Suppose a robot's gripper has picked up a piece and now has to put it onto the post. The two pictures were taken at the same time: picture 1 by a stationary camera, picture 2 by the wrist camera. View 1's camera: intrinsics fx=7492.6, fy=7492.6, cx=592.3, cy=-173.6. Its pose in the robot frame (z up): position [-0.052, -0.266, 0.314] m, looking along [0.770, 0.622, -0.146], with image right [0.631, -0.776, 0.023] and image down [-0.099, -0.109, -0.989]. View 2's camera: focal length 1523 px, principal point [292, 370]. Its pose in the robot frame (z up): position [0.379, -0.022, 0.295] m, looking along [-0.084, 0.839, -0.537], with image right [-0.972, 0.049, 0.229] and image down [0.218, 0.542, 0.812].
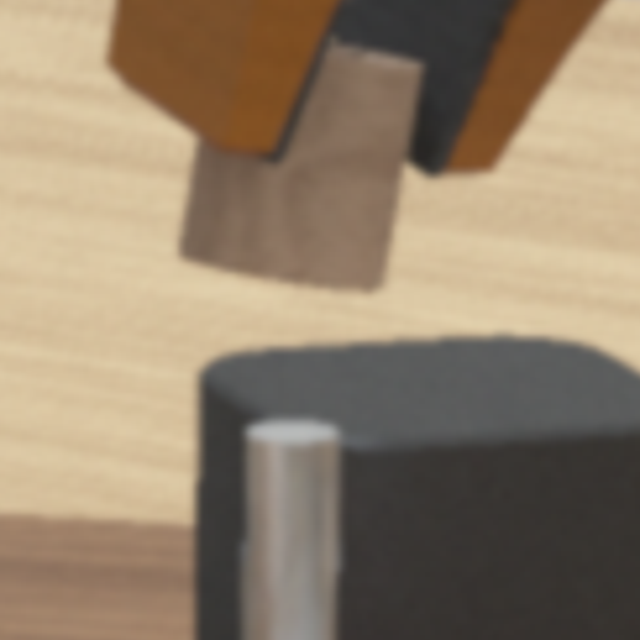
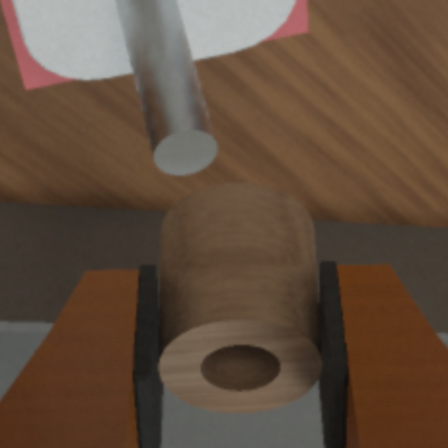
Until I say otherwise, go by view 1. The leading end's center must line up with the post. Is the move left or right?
right
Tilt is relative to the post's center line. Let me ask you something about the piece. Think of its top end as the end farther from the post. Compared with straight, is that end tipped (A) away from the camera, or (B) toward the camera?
A
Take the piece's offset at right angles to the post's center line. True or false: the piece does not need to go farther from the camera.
False
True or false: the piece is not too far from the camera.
True
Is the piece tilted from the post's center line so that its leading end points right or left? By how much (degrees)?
left, 9°
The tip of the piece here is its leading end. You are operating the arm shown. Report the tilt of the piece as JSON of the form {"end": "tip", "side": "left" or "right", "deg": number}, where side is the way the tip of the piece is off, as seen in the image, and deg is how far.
{"end": "tip", "side": "left", "deg": 9}
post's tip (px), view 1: [293, 432]
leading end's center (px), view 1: [279, 273]
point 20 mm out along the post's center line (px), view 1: [297, 175]
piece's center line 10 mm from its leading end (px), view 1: [302, 144]
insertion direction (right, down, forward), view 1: [-0.02, 0.99, 0.15]
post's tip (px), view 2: [185, 153]
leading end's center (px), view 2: [237, 232]
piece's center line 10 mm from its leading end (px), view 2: [239, 308]
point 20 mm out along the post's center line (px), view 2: [223, 297]
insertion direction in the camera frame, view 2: [-0.23, -0.81, 0.54]
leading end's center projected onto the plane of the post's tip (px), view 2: [212, 140]
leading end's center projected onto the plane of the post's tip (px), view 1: [277, 440]
